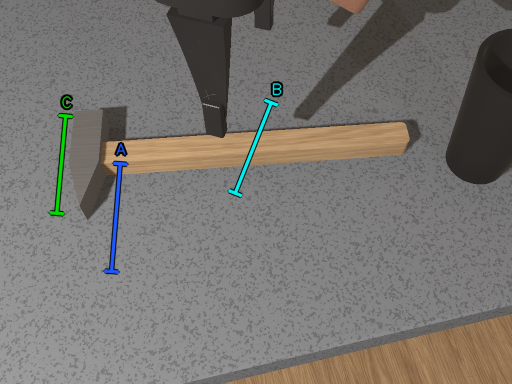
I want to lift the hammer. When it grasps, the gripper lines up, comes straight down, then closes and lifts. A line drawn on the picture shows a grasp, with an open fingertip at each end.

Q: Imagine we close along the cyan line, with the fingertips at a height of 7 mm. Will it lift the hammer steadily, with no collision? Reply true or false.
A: false
